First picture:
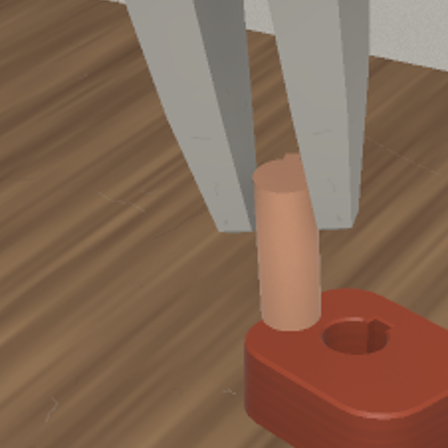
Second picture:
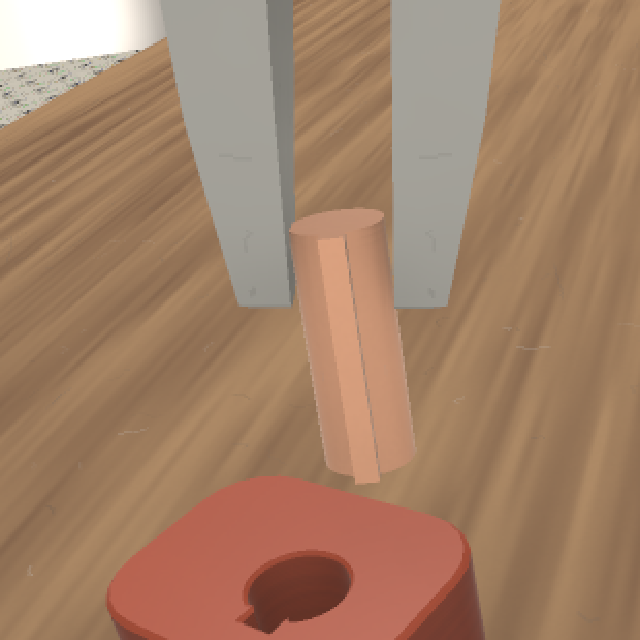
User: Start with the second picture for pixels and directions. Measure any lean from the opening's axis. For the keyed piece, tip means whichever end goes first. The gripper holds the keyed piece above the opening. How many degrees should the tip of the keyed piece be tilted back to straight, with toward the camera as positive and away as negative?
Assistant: -6°

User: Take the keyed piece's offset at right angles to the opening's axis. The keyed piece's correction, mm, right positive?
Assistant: -11 mm

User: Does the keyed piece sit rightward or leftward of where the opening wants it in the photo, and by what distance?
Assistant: Rightward, 11 mm

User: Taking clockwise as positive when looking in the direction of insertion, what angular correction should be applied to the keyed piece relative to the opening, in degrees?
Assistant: 34°

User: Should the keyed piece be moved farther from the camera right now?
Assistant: No

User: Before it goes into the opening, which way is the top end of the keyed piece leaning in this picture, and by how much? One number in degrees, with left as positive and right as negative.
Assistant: -3°
